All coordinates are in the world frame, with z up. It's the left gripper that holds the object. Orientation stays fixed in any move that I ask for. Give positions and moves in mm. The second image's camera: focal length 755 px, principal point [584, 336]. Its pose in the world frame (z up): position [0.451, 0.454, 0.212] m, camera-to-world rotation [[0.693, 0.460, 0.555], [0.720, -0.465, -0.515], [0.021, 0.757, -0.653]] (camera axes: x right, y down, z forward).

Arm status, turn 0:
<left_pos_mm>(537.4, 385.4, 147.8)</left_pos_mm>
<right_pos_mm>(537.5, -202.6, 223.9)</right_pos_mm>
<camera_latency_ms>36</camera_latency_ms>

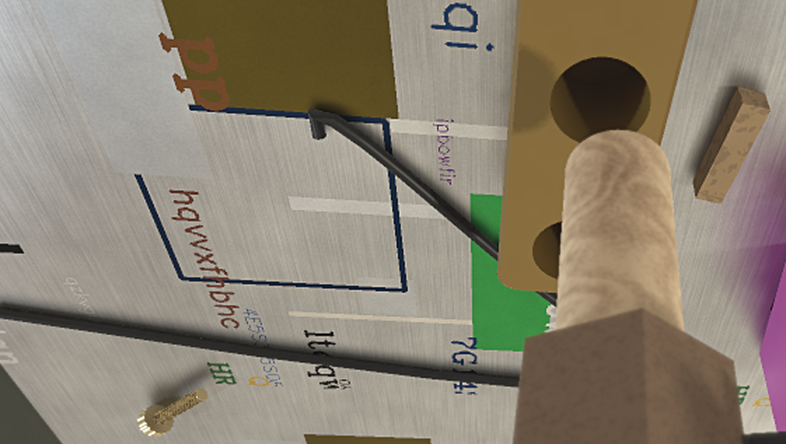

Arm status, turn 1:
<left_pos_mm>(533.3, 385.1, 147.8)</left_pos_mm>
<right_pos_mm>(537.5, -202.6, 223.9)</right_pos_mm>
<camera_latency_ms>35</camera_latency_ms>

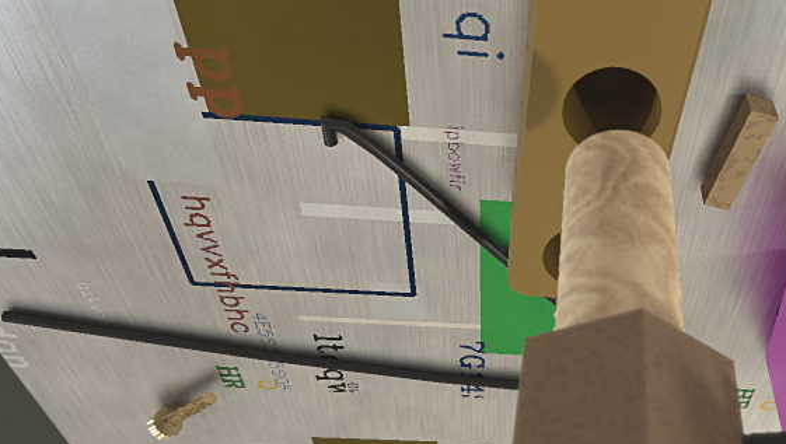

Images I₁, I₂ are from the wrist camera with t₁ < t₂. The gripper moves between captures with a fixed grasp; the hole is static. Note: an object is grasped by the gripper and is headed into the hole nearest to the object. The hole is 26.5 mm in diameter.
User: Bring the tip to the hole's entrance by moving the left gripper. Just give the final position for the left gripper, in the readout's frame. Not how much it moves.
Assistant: (537.6, 381.5, 113.6)
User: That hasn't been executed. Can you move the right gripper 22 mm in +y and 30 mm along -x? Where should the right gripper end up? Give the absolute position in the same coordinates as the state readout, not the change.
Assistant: (507.5, -180.6, 223.9)
